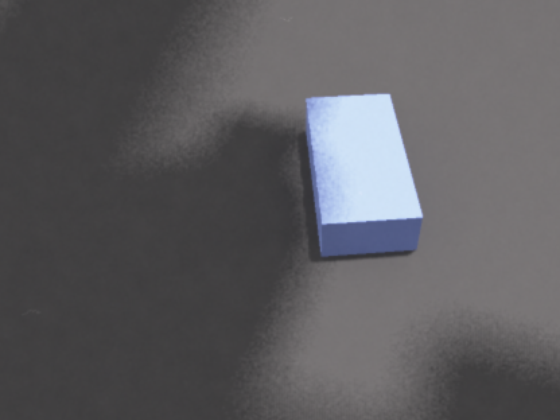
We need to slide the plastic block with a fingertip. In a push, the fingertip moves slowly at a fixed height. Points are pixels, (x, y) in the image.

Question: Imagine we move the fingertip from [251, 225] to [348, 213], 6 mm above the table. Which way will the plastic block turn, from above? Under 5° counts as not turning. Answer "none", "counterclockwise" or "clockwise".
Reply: counterclockwise
